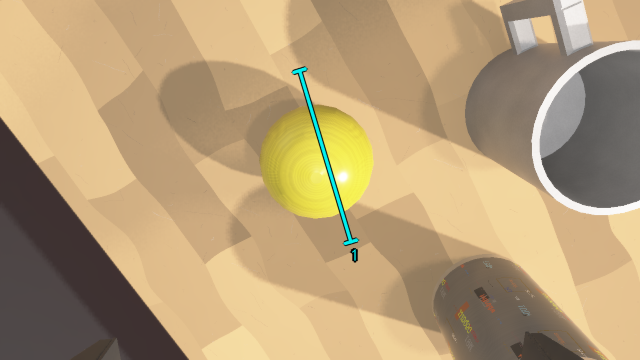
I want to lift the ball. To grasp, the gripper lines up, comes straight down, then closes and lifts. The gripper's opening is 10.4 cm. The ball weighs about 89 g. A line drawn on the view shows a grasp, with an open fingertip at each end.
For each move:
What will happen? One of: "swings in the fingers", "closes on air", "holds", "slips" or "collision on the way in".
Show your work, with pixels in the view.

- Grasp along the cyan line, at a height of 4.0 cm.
Open fingertips: (299, 70) and (350, 241)
Way in: clear.
The fingers overlap it by 2.6 cm from their tips.
Width at the pads: 6.3 cm
Once gripped, the pads press on it about 15° from head-on.
Weight: about 89 g
Center of mass: (316, 161), 0.6 cm horizontally from the middle of where it's gripped
The pads can hold that.
Answer: holds
